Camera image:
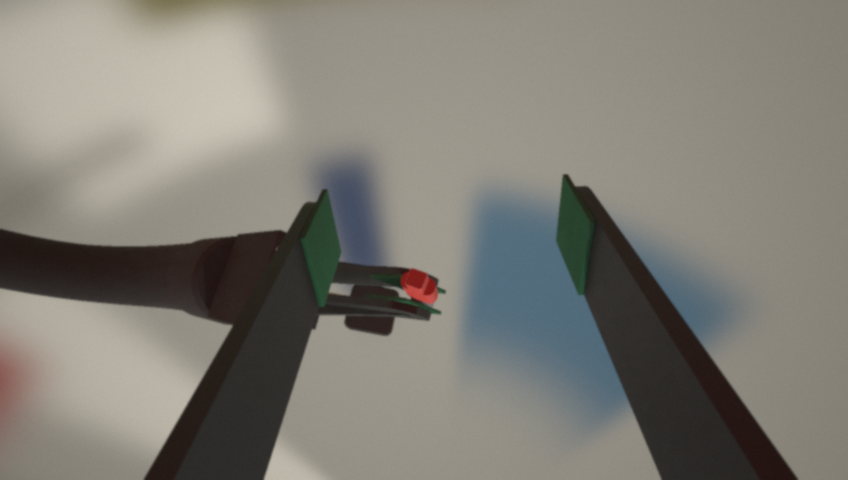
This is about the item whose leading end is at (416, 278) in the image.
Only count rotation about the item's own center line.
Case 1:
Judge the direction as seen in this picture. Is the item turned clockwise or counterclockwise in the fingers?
Clockwise
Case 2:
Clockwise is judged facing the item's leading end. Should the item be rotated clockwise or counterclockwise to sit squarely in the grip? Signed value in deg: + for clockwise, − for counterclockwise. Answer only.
-8
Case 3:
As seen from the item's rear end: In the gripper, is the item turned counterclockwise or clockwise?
Counterclockwise
